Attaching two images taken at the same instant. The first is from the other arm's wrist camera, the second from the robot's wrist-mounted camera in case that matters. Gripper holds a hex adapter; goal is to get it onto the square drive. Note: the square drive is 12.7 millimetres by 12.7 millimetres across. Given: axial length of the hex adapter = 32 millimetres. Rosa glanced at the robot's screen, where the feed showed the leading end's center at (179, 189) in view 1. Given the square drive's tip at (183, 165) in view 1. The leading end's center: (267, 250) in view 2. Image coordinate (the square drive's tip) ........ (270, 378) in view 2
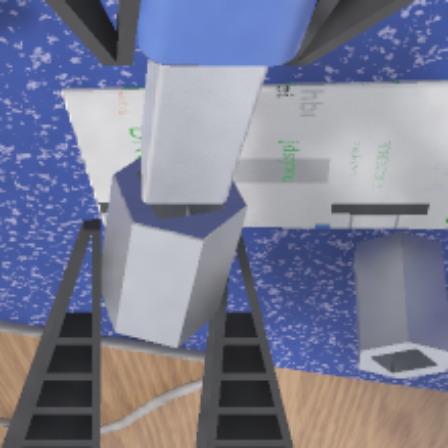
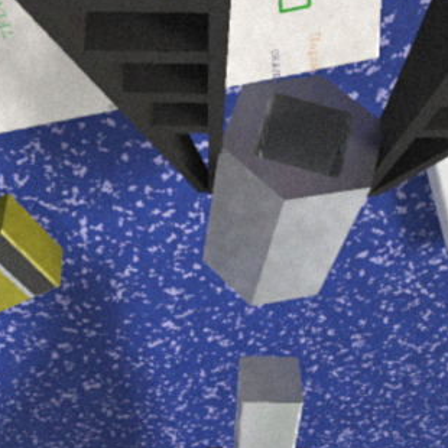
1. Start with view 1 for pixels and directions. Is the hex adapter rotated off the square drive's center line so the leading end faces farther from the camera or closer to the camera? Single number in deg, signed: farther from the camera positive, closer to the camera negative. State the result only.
20
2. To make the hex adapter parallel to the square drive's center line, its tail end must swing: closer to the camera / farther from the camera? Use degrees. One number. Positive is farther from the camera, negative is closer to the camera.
20
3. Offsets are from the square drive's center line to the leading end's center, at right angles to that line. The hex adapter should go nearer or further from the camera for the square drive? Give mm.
Nearer, 9.2 mm.
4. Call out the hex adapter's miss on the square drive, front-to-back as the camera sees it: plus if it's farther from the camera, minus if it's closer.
+9.2 mm
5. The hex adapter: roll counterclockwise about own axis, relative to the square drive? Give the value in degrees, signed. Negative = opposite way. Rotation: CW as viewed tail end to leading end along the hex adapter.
-15
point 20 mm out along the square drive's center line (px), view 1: (172, 218)
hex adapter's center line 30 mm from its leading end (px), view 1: (158, 292)
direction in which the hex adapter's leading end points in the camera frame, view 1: [0.08, -0.69, -0.72]
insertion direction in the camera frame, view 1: [0.00, -0.41, -0.91]
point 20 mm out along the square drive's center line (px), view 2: (279, 309)
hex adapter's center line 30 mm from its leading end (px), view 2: (301, 143)
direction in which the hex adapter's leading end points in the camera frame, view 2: [-0.07, 0.46, 0.88]
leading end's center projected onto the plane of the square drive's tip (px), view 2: (258, 347)
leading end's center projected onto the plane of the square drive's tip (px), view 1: (194, 115)
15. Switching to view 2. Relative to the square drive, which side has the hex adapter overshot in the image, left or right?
Left
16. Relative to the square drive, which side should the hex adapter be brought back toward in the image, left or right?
Right
